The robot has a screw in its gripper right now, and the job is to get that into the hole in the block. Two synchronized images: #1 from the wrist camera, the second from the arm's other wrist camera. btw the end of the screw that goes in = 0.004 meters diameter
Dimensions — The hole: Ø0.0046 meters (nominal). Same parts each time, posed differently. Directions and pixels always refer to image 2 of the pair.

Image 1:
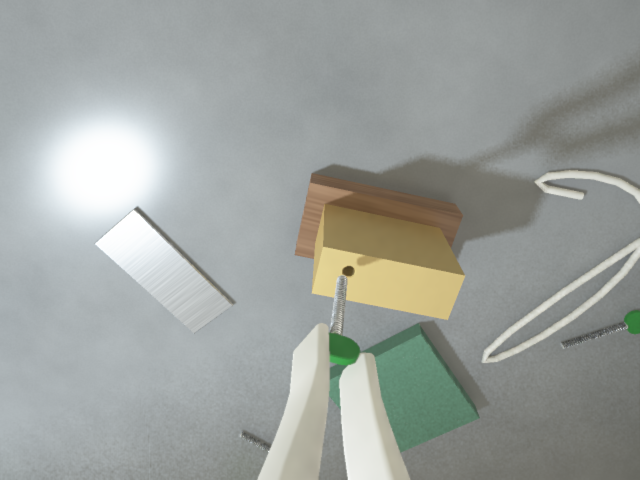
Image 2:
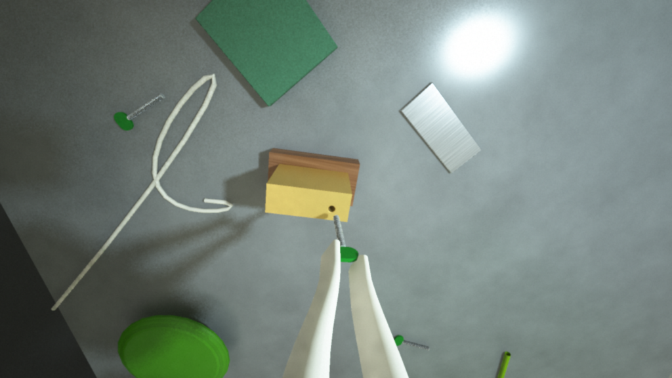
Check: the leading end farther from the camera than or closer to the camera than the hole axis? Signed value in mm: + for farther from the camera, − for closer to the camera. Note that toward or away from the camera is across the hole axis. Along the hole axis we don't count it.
1.6

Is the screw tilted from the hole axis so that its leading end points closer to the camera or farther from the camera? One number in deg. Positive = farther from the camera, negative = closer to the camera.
0
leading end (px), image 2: [336, 217]
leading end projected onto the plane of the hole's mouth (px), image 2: [335, 211]

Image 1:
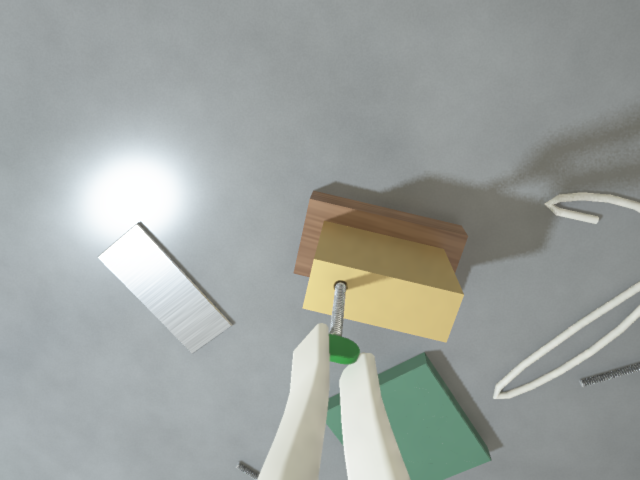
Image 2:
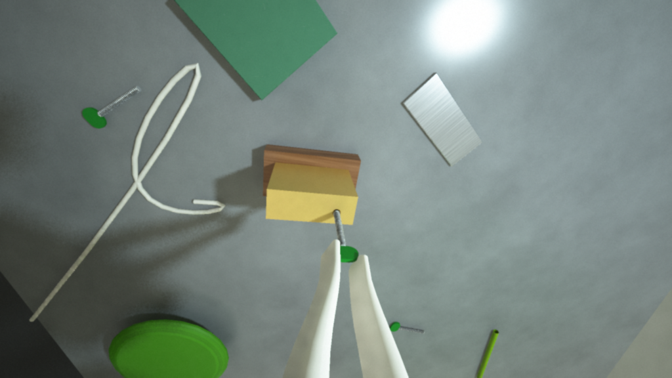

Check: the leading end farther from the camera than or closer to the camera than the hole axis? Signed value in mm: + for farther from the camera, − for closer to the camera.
-0.1

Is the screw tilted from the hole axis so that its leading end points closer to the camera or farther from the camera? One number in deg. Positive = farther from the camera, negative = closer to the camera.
0
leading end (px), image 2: [336, 213]
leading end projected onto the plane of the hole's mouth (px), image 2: [336, 212]

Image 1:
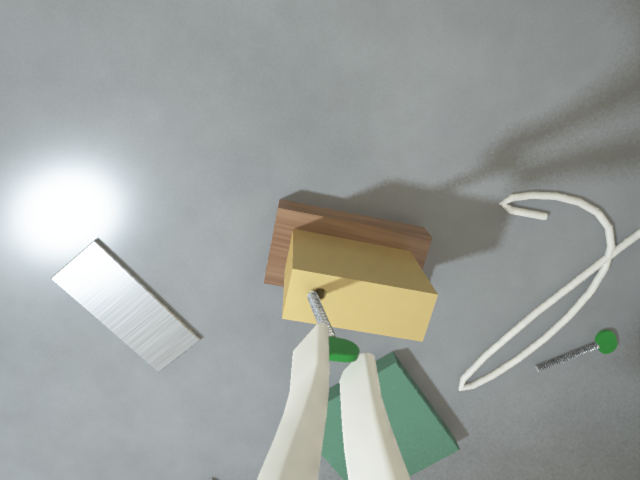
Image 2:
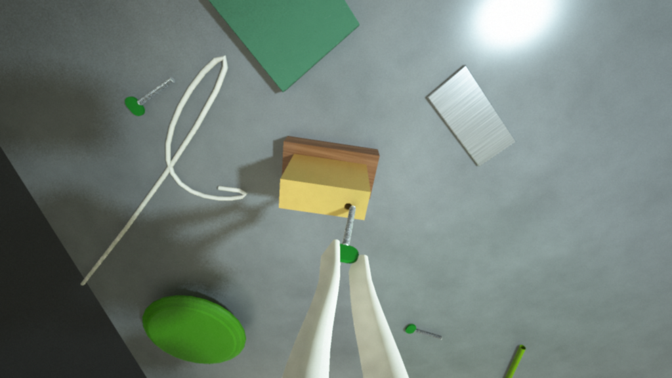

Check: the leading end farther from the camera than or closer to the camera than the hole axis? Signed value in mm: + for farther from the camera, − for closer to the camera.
0.1

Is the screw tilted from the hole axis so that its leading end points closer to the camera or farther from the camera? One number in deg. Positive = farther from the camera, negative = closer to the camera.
-4
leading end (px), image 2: [352, 208]
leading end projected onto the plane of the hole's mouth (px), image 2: [352, 206]

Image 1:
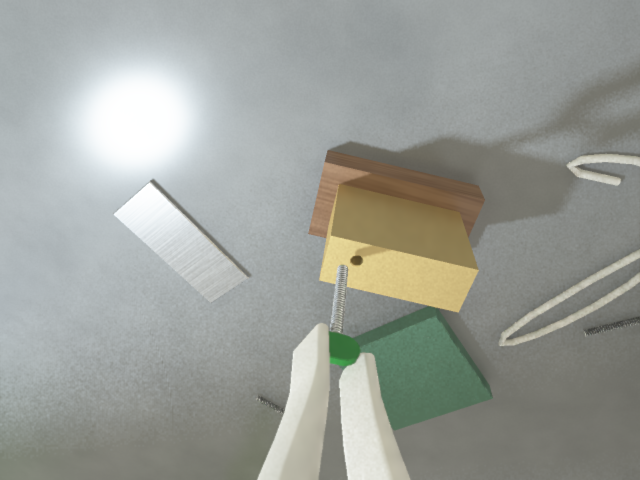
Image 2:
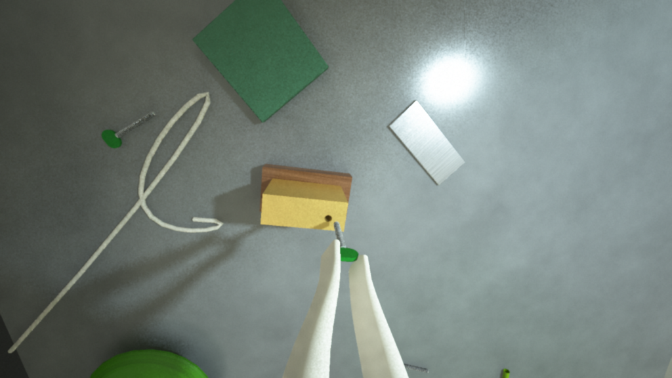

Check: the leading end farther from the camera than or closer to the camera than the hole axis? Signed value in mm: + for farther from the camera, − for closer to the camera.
2.0

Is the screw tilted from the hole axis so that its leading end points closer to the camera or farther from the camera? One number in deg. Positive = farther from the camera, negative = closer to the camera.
0
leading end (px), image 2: [336, 224]
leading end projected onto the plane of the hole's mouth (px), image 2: [335, 220]

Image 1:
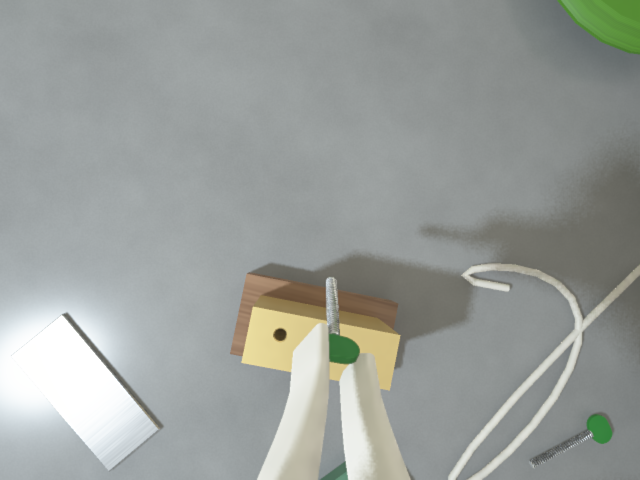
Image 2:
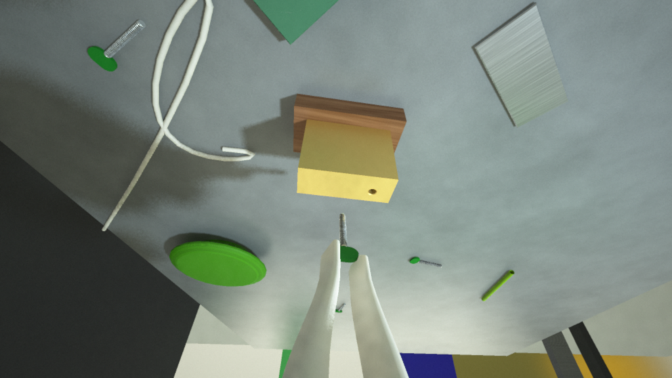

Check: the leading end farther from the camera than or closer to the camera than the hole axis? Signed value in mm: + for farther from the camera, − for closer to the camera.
19.6

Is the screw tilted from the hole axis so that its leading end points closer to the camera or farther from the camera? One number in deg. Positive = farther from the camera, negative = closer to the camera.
25
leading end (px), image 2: [342, 215]
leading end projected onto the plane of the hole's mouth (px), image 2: [342, 212]
